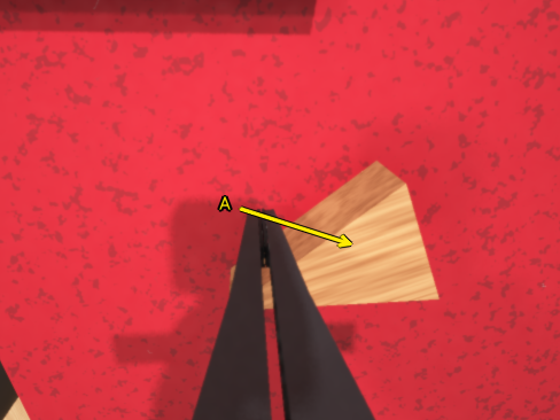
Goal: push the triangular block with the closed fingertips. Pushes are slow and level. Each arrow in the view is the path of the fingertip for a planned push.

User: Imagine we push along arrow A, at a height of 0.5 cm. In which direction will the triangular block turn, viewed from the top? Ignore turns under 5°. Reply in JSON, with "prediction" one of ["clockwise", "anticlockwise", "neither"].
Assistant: {"prediction": "anticlockwise"}
